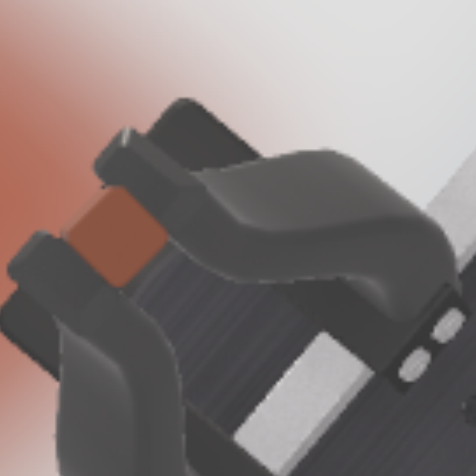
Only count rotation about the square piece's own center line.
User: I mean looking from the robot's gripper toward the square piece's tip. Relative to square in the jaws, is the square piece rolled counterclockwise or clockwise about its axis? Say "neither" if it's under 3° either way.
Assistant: counterclockwise

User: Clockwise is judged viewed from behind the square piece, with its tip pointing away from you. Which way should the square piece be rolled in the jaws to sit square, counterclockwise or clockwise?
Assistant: clockwise

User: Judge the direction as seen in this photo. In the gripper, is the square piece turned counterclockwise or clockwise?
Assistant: clockwise
